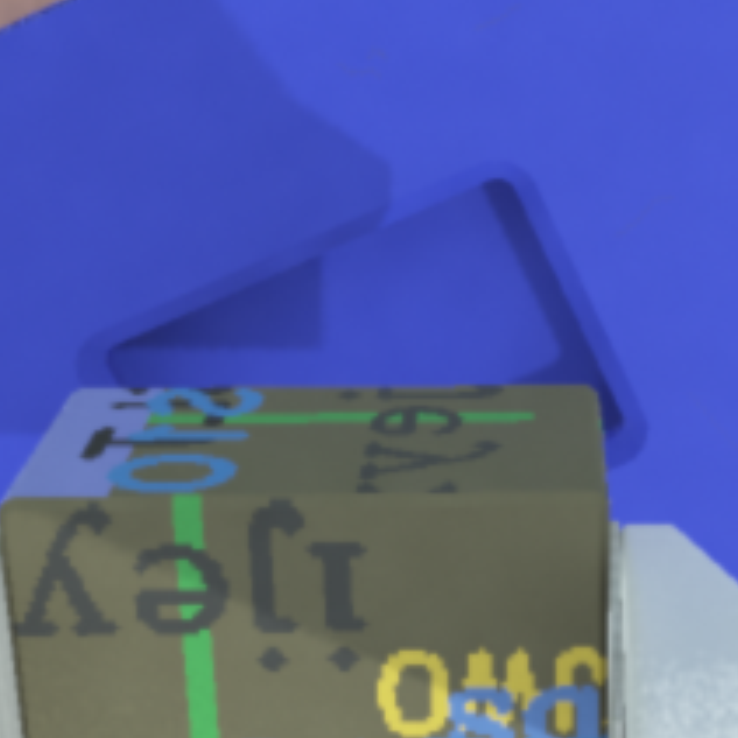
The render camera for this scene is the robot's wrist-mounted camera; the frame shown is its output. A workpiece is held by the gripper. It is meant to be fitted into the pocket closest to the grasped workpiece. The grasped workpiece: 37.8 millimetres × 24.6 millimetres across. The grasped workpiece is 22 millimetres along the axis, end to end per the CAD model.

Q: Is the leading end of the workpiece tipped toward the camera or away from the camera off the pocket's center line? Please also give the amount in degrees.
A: 1° away
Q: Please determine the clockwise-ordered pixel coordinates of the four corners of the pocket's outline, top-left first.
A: (92, 360), (506, 178), (630, 438), (235, 604)
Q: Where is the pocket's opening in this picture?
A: (365, 399)
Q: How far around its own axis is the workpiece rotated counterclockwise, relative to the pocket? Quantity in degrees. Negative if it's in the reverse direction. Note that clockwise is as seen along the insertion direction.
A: -24
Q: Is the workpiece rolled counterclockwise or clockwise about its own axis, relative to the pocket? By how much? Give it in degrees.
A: 24° clockwise
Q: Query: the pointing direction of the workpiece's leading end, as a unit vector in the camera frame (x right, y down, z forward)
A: [-0.06, -0.36, 0.93]
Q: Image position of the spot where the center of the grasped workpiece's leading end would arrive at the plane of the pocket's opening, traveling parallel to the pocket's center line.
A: (376, 422)
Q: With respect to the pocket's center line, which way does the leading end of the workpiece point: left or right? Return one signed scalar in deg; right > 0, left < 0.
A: -1
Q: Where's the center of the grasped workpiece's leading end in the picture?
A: (343, 539)
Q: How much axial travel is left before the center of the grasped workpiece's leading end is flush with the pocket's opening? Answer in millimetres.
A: 24 mm
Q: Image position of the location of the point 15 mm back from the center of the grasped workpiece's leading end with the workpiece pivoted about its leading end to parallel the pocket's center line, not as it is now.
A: (316, 633)
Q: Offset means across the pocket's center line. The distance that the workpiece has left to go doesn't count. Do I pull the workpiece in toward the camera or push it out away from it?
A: Pull it in toward the camera, 2 mm.
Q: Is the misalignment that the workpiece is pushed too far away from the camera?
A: Yes
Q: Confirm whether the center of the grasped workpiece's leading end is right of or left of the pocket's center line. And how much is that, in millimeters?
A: 2 mm right
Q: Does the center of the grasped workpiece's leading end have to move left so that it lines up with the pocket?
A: yes
